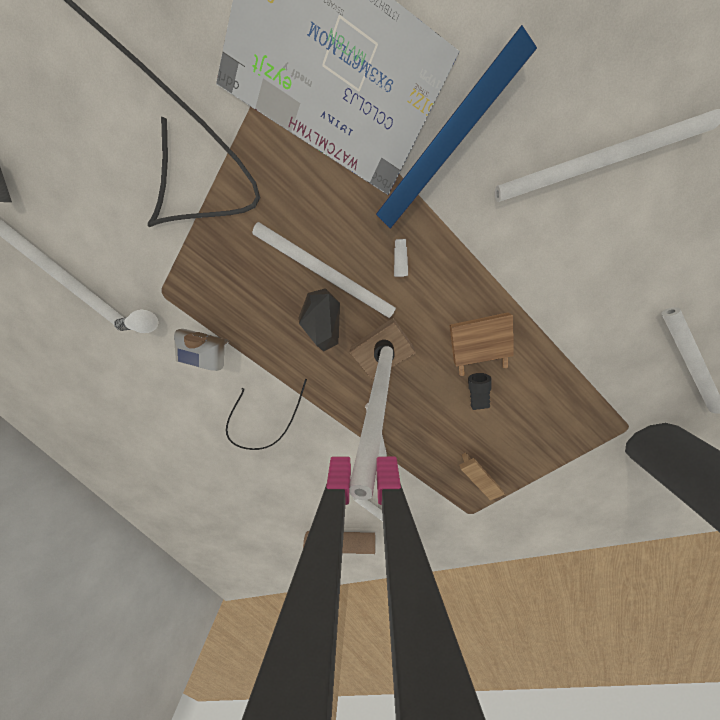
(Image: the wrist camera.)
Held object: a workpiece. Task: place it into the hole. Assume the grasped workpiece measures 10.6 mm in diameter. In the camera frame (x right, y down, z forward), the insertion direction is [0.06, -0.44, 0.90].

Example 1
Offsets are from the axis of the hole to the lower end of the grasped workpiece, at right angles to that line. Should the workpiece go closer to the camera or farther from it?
Farther
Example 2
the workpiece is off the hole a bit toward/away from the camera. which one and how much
toward, 3 mm
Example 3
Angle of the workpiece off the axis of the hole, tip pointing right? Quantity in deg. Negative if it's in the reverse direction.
6
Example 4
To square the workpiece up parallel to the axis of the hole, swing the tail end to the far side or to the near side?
Near side
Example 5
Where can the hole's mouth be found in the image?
(384,354)
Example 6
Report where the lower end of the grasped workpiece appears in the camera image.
(387,351)
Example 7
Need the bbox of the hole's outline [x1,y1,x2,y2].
[377, 349, 390, 360]
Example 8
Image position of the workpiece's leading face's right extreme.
(393,352)
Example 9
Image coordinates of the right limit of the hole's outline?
(390,354)
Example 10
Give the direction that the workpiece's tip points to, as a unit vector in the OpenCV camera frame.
[0.16, -0.47, 0.87]
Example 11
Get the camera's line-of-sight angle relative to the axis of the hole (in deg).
25°
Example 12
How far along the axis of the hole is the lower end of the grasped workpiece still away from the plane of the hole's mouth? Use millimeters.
1 mm
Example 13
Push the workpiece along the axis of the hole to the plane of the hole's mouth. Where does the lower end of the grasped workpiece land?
(387,351)
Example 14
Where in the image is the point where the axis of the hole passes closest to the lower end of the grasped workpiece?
(384,355)
